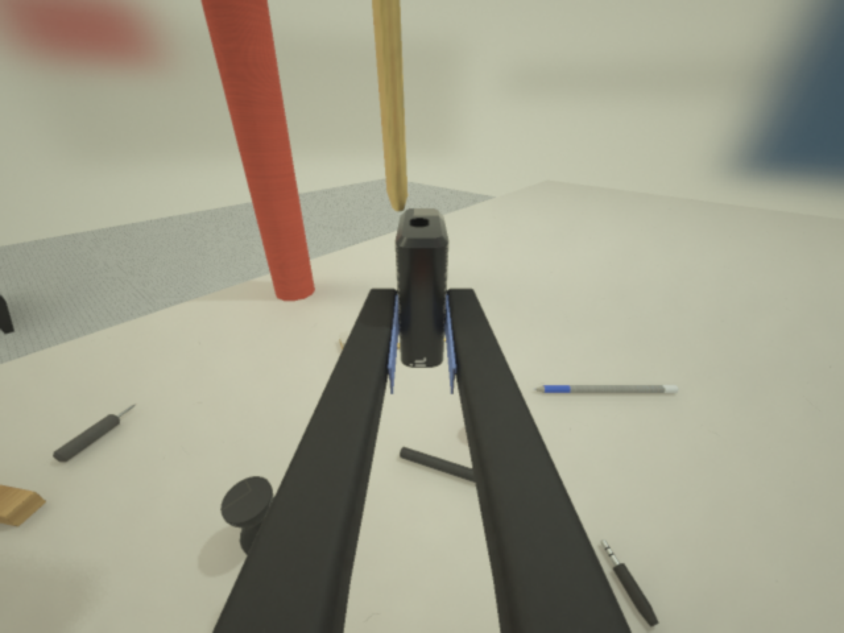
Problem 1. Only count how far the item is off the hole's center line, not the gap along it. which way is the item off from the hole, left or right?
left
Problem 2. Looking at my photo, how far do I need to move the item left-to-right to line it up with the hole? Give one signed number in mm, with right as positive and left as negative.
+6.1 mm
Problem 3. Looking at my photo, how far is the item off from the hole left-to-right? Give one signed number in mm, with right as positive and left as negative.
-6.1 mm
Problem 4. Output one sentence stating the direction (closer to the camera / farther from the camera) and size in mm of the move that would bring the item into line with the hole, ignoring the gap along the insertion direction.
Move it 4.1 mm farther from the camera.
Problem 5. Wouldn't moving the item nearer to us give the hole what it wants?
No
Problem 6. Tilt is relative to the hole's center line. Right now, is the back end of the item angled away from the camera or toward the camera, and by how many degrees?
Toward the camera, 6.5 degrees
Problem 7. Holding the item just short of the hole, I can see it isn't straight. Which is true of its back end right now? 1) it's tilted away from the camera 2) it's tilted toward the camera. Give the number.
2
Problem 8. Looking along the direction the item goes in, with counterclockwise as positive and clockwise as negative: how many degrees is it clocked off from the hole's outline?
23.1°
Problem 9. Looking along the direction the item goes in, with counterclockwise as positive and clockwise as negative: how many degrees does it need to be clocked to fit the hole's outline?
-23.1°
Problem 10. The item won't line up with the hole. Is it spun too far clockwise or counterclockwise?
It's spun 23.1° too far counterclockwise.
